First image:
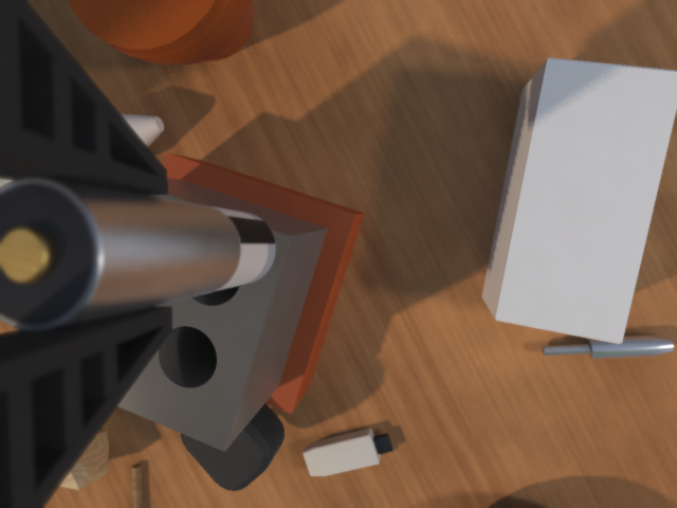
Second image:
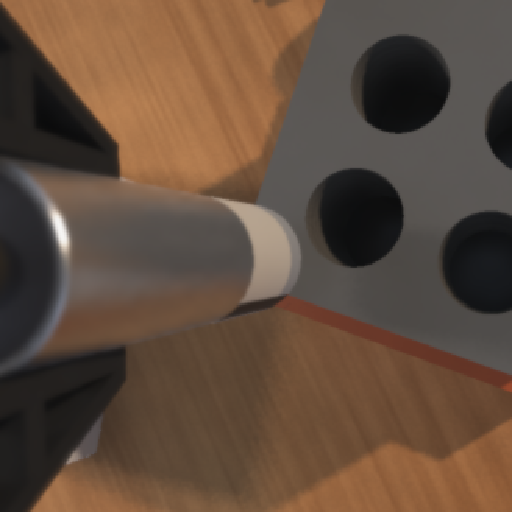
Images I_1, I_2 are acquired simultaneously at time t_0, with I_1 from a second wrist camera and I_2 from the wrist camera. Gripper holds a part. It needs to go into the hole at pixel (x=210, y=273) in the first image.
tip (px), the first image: (241, 248)
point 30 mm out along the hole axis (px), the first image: (151, 291)
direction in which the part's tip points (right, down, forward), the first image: [0.18, -0.01, 0.98]
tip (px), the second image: (249, 258)
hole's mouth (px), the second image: (354, 217)
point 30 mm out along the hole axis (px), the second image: (313, 192)
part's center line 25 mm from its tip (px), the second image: (185, 260)
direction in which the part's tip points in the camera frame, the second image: [0.18, -0.01, 0.98]
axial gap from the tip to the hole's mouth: 13.7 mm
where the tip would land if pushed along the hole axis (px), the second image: (274, 263)
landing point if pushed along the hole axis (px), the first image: (260, 244)

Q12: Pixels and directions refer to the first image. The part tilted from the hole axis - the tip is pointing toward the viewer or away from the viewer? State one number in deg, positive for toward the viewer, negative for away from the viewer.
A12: -1

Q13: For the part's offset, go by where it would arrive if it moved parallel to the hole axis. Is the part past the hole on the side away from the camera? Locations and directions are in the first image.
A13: No

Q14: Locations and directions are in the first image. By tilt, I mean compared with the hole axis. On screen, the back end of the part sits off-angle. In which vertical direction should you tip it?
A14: Down

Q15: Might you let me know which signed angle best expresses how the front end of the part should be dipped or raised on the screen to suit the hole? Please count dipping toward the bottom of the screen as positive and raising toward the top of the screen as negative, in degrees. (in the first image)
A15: -4°

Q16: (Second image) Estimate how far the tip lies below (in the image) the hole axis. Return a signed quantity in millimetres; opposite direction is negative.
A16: 13.0

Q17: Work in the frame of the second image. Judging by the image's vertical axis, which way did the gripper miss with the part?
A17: Down
